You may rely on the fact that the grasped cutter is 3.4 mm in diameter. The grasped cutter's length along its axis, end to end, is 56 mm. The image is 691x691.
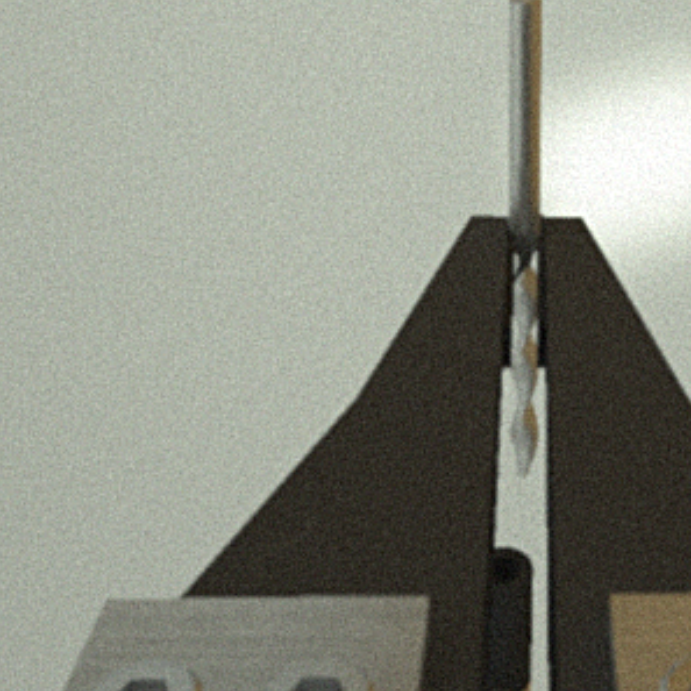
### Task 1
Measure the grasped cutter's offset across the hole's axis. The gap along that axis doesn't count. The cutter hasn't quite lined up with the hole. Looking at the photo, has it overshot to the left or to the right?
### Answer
It has overshot to the right.

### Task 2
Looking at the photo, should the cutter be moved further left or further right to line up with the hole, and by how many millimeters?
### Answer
Further left, 2.2 mm

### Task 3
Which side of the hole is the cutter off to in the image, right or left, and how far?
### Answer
Right, 2.2 mm

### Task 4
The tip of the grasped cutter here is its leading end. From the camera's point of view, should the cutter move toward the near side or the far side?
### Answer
Toward the near side.
